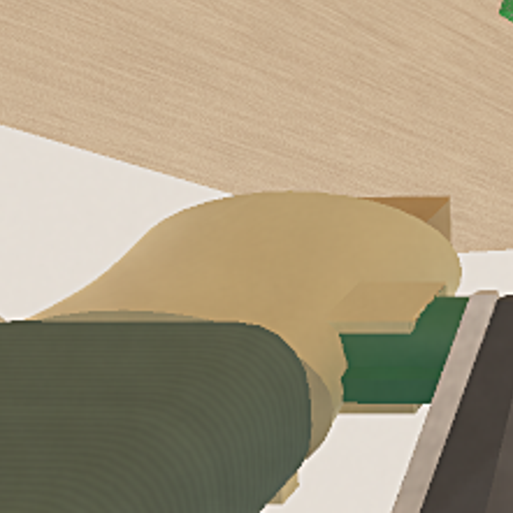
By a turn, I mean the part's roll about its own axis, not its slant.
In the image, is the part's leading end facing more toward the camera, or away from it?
Away
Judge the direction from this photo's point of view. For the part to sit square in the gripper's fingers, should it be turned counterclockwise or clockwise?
Clockwise
